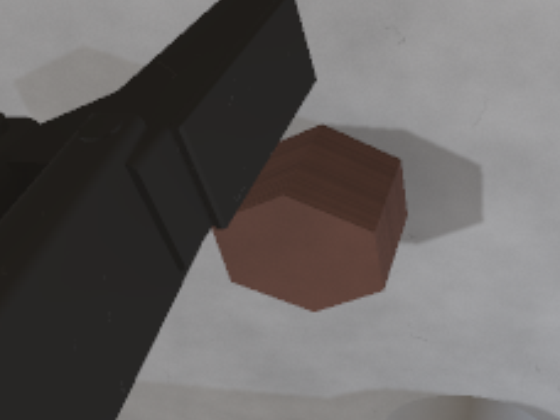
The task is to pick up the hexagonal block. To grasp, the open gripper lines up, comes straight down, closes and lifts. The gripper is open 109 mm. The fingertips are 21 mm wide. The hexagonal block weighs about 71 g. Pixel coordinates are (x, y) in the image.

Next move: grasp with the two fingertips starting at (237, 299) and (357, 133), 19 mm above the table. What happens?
It's held firmly, and lifts cleanly.
